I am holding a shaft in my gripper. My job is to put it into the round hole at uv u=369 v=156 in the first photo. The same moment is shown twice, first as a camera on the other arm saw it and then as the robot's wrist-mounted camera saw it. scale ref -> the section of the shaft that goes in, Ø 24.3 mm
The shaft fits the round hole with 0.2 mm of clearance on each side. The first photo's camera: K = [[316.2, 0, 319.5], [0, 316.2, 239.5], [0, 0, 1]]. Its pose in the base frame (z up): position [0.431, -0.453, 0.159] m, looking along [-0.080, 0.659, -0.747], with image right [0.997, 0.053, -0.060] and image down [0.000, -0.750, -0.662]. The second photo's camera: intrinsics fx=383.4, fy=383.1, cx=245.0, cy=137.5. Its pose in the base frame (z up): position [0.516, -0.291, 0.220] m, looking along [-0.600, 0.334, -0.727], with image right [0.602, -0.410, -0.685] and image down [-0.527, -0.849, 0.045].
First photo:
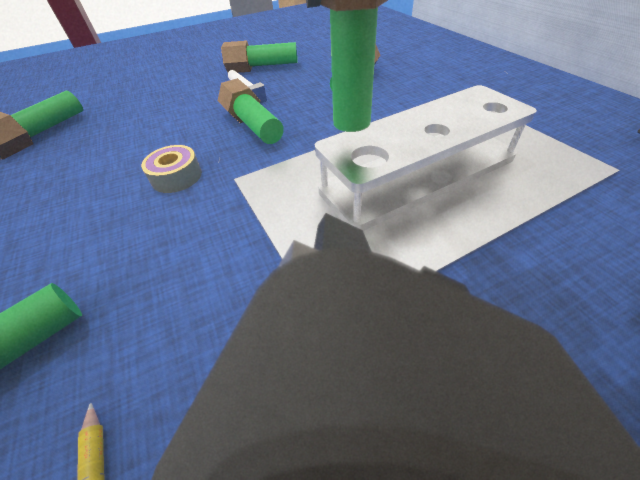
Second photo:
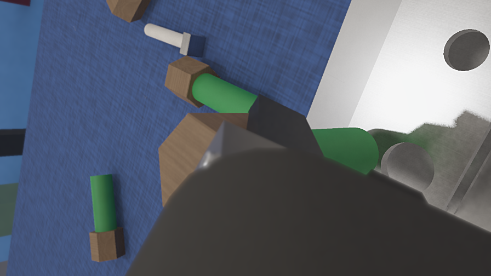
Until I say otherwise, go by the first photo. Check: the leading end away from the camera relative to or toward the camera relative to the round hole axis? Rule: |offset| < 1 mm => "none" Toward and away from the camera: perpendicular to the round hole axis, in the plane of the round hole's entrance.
Away
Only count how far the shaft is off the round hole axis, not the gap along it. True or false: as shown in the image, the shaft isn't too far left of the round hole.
False
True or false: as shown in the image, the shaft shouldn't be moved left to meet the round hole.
True
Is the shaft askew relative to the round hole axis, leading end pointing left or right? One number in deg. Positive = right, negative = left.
0
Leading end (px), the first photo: [351, 122]
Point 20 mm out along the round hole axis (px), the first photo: [371, 127]
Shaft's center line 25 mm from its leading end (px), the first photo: [352, 82]
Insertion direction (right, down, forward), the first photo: [0.06, 0.66, 0.75]
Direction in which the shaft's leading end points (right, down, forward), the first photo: [0.06, 0.66, 0.75]
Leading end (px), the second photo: [353, 153]
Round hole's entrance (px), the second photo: [406, 168]
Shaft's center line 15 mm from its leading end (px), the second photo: [337, 155]
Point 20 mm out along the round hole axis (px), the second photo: [388, 173]
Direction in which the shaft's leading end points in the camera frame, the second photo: [0.69, -0.04, 0.73]
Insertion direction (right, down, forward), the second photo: [0.69, -0.04, 0.73]
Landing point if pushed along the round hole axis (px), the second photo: [368, 150]
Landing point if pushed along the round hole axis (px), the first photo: [351, 142]
